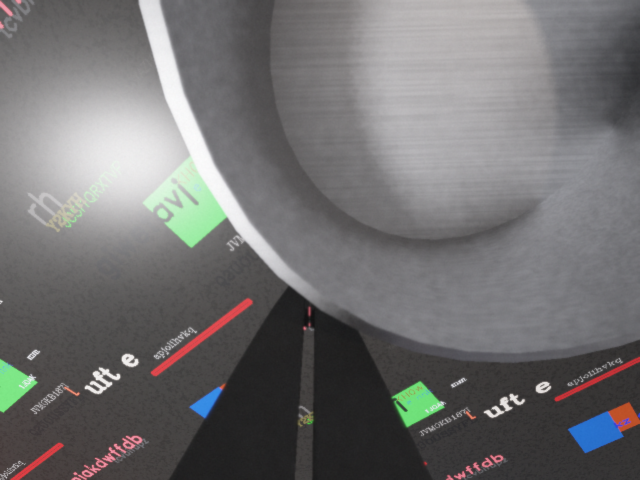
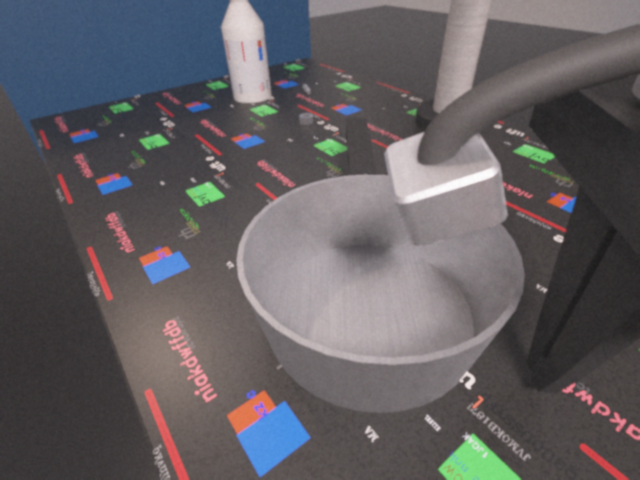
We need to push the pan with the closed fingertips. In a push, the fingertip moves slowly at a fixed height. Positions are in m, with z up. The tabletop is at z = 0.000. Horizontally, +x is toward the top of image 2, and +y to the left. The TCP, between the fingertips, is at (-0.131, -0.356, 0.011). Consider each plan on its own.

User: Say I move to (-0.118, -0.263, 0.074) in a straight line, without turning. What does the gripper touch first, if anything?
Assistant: The pan

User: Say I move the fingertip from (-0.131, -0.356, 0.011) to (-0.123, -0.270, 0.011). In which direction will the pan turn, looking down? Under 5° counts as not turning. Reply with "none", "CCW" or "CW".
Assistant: CW

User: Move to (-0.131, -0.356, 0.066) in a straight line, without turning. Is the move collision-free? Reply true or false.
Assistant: true
